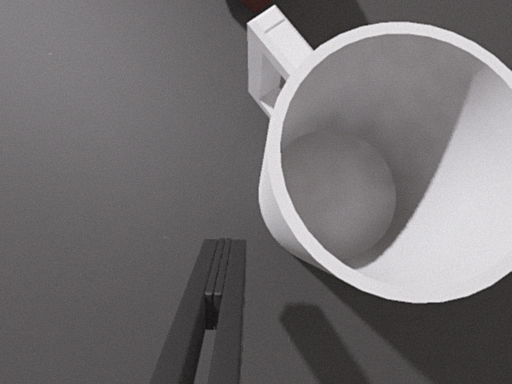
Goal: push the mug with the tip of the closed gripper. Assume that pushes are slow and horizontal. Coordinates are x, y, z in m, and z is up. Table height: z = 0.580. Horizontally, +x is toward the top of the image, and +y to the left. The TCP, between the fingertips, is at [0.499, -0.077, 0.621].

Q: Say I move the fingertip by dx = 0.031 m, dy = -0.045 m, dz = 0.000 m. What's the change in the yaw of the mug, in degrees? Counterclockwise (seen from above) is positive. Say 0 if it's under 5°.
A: 0
